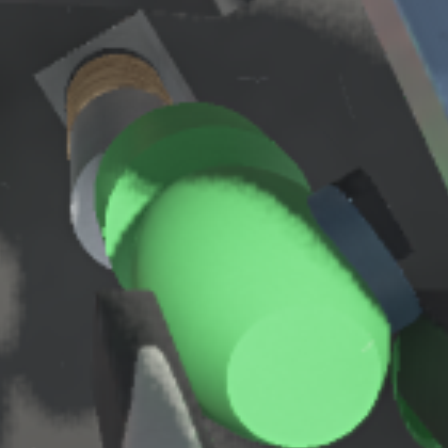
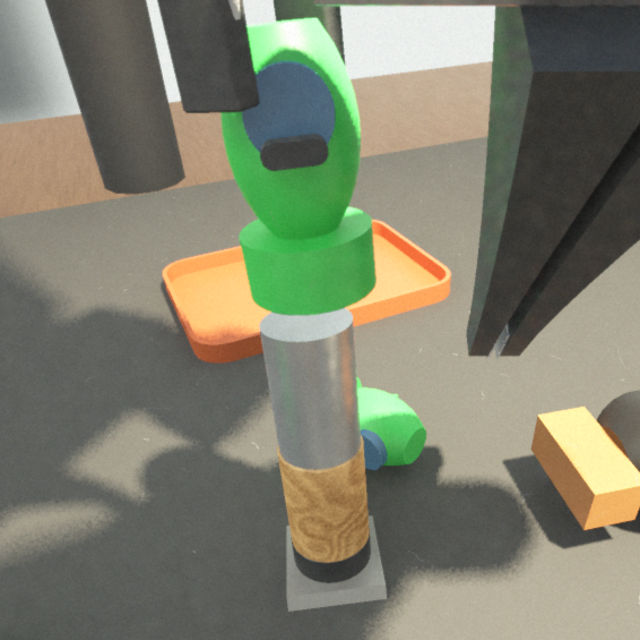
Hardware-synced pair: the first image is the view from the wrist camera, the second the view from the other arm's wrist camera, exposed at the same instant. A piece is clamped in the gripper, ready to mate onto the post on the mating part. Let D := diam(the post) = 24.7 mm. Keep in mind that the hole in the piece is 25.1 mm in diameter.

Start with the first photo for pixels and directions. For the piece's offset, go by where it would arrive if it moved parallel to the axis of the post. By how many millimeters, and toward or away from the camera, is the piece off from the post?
4.9 mm toward the camera.

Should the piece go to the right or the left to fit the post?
It should go to the left.

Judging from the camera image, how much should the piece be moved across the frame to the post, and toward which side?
7.9 mm toward the left

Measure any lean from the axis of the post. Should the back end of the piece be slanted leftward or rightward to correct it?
It should be slanted leftward.

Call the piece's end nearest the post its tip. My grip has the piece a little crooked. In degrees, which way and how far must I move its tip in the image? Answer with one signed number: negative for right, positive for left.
-4.0°
